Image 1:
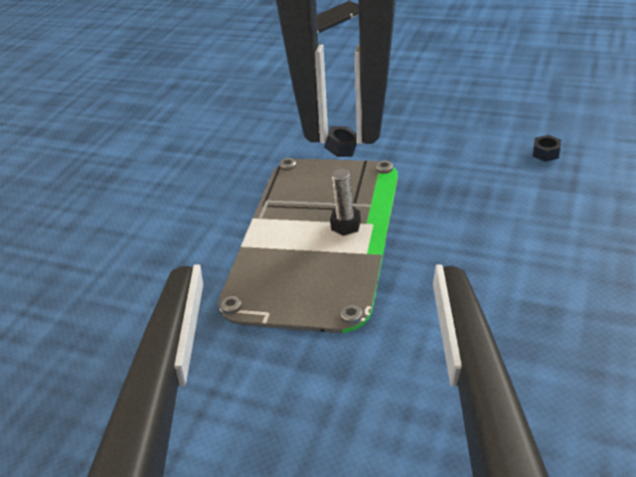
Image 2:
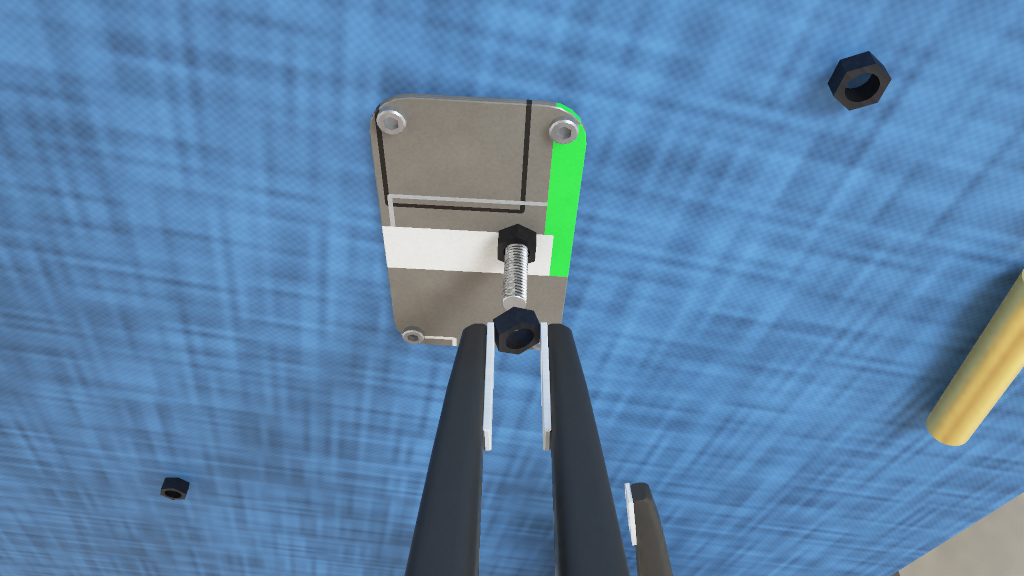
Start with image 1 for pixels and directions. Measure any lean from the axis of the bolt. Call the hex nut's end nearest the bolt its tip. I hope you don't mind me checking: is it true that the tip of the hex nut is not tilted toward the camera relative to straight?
Yes

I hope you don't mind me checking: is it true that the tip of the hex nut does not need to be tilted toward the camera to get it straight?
No

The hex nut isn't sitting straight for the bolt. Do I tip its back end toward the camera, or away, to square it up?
Away

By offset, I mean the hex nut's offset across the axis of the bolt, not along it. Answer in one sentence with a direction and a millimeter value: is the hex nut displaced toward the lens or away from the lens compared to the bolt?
It is displaced 3 mm away from the lens.

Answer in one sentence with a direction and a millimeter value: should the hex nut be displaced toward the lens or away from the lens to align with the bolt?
It should be displaced 3 mm toward the lens.

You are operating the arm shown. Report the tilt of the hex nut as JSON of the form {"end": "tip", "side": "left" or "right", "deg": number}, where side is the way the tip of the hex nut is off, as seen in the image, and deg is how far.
{"end": "tip", "side": "left", "deg": 20}
